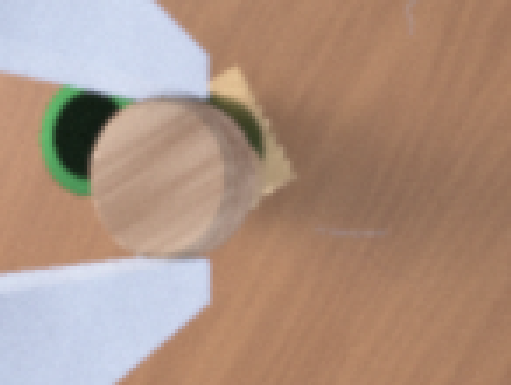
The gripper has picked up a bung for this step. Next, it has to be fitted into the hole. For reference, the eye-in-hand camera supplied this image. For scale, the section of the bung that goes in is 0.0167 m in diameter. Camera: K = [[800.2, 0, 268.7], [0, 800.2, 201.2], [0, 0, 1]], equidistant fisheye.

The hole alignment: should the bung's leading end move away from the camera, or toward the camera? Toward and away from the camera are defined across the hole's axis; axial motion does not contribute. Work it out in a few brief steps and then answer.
Tip at x=230, y=179, hole at x=88, y=134
Gap along the axis ≈ 1.8 mm
Pushed straight in, it lands at x=234, y=179
Its miss has a component of 149.5 px toward the camera
Scale that way ≈ 4.91 px/mm
Offset = 149.5 / 4.91 = 30.4 mm
=> away
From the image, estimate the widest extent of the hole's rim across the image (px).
90 px
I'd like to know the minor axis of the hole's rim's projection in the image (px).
74 px
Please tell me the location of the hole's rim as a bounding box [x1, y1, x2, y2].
[52, 89, 127, 179]
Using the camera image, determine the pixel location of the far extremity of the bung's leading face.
x=196, y=175
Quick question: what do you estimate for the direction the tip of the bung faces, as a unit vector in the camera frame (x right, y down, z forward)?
[0.37, -0.02, 0.93]
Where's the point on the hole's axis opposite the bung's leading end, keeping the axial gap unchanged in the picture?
x=83, y=133
